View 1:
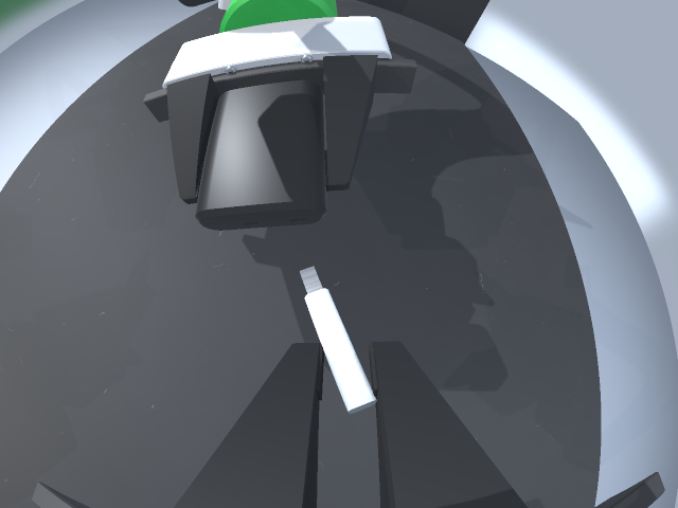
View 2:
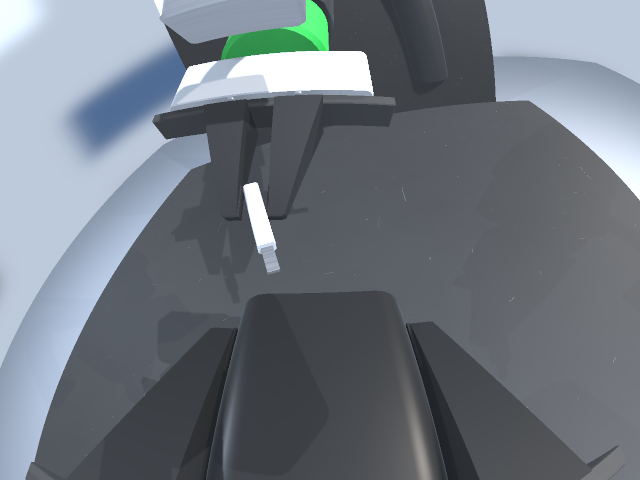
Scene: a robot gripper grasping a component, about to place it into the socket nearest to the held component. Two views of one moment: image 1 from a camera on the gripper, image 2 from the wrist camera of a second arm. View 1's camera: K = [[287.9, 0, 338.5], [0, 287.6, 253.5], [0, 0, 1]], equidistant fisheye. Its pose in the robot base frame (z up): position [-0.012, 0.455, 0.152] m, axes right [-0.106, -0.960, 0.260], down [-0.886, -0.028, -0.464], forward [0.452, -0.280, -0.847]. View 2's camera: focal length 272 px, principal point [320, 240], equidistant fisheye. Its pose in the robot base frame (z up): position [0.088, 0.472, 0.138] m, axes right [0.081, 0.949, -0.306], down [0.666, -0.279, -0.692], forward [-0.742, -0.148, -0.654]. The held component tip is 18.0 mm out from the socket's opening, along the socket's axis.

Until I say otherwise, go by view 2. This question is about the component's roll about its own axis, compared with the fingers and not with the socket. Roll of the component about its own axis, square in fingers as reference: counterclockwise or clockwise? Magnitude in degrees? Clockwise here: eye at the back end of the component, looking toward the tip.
5° counterclockwise
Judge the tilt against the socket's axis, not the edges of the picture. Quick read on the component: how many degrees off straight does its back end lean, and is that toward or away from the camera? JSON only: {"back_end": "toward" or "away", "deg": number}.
{"back_end": "toward", "deg": 21}
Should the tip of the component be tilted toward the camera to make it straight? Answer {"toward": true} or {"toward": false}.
{"toward": true}
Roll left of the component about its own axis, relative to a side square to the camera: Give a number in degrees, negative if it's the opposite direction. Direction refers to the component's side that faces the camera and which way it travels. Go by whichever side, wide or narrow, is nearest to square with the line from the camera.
-3
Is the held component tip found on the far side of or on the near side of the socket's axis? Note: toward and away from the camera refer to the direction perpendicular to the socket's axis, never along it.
near side
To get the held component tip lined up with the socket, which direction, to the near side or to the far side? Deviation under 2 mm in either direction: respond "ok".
far side
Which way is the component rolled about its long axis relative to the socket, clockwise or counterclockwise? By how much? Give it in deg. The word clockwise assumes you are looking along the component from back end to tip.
0°
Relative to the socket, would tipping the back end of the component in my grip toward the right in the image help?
Yes
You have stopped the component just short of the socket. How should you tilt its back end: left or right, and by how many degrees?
Right, 24°
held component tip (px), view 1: [307, 270]
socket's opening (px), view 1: [298, 220]
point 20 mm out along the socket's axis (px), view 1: [298, 279]
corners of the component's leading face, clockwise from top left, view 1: [299, 270], [313, 265], [314, 269], [300, 274]
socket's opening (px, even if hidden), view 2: [278, 315]
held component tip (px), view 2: [274, 271]
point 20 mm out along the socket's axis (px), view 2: [284, 275]
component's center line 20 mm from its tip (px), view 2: [261, 228]
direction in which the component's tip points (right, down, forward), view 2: [0.34, 0.78, -0.52]
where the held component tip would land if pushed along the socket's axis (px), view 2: [267, 307]
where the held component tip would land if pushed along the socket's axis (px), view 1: [306, 215]
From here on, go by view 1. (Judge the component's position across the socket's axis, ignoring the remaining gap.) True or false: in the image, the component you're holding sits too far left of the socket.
False
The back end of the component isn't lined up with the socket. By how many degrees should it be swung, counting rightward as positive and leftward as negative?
-15°
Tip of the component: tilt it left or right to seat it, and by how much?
Right by 15°
